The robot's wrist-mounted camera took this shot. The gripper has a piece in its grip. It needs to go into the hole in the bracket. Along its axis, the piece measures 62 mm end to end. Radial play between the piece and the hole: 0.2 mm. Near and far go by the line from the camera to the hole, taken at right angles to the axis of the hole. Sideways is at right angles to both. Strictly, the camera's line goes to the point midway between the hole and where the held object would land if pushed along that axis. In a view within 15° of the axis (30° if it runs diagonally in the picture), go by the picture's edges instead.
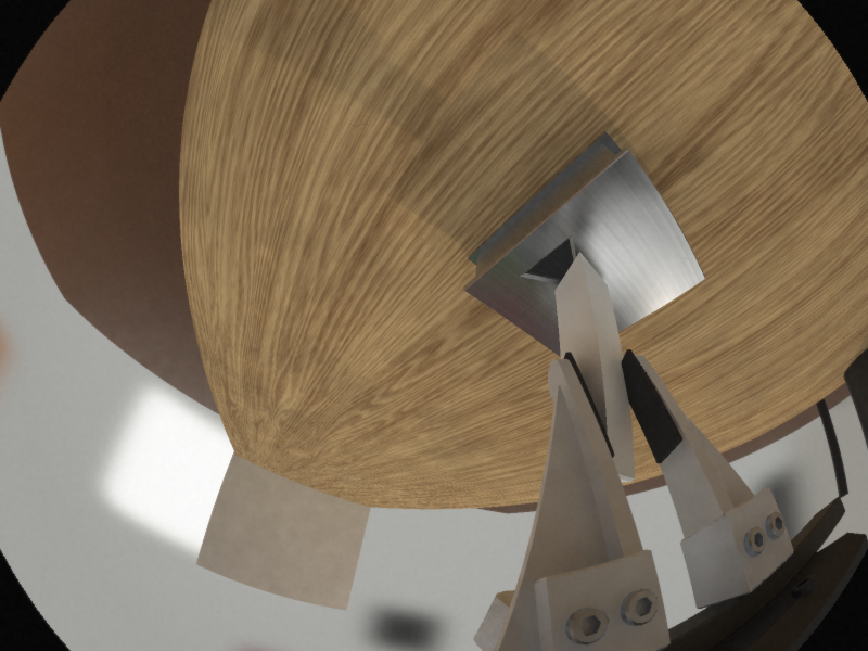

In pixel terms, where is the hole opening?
[558, 268]
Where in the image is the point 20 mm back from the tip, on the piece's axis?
[589, 325]
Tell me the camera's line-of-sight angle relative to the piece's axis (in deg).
46
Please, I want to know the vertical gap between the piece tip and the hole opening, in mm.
1.1
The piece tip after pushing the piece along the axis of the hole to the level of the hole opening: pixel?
[579, 272]
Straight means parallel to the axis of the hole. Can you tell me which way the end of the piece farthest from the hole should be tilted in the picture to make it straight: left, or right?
Right
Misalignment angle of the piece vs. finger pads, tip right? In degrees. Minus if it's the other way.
9
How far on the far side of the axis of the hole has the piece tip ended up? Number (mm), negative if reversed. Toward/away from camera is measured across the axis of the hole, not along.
4.1
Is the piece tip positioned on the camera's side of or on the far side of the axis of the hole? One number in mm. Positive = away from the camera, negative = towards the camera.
4.1
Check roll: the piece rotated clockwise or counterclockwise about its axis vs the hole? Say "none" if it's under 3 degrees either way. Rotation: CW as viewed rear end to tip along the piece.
counterclockwise
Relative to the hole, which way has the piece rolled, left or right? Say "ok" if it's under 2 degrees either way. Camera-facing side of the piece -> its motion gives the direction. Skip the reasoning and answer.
left
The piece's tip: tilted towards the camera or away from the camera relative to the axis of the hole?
towards
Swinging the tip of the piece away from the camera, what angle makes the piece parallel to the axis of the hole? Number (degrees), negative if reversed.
5
